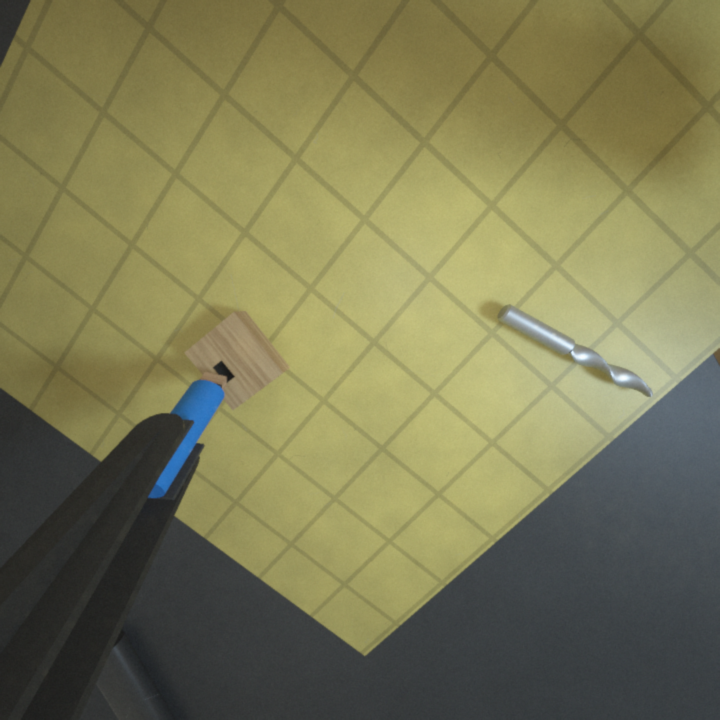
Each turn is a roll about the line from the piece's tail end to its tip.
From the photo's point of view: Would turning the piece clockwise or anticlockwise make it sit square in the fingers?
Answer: Anticlockwise

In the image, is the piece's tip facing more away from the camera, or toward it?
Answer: Away
